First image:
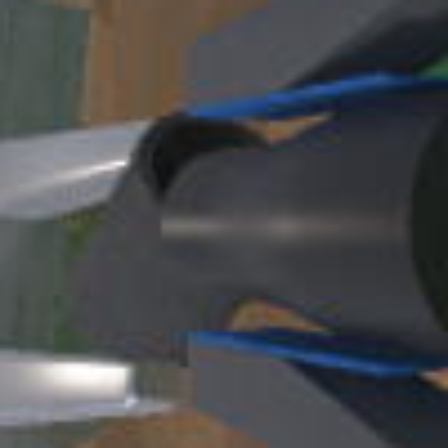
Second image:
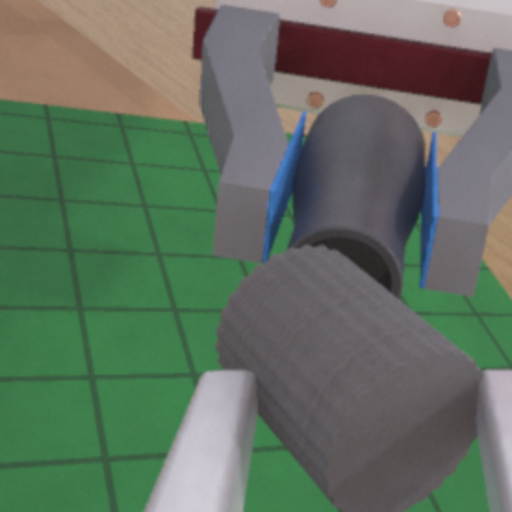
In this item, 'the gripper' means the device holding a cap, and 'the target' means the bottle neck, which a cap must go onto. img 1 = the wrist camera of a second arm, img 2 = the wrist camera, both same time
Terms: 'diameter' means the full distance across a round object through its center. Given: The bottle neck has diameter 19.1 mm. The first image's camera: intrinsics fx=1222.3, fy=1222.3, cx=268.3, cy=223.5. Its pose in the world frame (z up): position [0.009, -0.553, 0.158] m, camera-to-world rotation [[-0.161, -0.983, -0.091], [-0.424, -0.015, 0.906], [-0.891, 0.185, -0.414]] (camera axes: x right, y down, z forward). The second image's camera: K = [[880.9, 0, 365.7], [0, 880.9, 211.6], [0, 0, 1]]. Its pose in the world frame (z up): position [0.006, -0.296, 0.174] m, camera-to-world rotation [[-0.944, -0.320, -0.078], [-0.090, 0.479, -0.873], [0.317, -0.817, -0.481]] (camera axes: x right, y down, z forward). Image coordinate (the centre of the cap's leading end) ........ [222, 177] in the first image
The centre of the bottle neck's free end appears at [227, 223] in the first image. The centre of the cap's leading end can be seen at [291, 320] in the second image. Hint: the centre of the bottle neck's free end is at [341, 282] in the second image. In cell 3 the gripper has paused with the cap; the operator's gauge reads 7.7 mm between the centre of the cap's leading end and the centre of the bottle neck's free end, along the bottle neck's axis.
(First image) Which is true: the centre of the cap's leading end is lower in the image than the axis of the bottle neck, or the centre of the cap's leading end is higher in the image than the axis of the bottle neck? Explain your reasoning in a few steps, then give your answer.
Leading end at [222, 177], bottle neck at [227, 223]
Gap along the axis ≈ 7.7 mm
Pushed straight on, it lands at [249, 175]
Its miss has a component of 47.6 px toward the top of the picture
Scale that way ≈ 7.77 px/mm
Offset = 47.6 / 7.77 = 6.1 mm
Answer: higher

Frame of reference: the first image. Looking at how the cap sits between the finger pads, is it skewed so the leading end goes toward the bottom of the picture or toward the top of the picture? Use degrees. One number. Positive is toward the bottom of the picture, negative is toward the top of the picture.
-34

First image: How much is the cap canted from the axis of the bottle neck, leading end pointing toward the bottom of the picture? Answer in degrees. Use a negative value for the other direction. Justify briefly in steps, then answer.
Leading end at [222, 177]
20 mm back along its center line: [169, 264]
If it were straight, that would be at [160, 181]
The difference has a component of 82.8 px toward the bottom of the picture
At about 6.78 px/mm, that's 82.8 / 6.78 = 12.2 mm
Its rear end leans asin(12.2 / 20) = 38° that way, so its leading end points toward the top of the picture
Answer: -38

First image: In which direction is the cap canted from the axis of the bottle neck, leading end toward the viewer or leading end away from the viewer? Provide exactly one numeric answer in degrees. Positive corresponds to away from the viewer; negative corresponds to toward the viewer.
4

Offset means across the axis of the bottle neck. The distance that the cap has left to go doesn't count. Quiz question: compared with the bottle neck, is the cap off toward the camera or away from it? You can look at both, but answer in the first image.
Away from it

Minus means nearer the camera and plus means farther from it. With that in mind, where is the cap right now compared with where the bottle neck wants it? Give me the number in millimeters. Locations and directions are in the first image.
+3.5 mm
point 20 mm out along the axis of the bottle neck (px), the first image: [162, 223]
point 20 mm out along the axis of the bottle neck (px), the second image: [327, 355]
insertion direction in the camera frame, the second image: [0.06, -0.41, 0.91]
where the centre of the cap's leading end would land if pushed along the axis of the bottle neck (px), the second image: [298, 294]

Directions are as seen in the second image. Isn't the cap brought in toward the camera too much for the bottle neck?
No

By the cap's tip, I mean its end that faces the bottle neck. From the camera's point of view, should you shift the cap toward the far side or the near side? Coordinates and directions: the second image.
The near side
